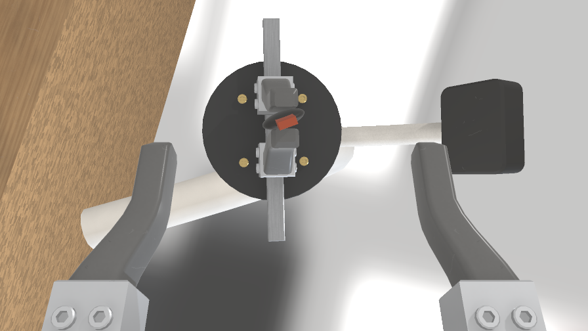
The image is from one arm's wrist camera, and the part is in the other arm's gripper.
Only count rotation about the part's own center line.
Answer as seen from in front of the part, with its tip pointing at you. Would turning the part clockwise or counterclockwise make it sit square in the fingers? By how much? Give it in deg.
clockwise, 19°
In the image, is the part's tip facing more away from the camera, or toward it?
toward
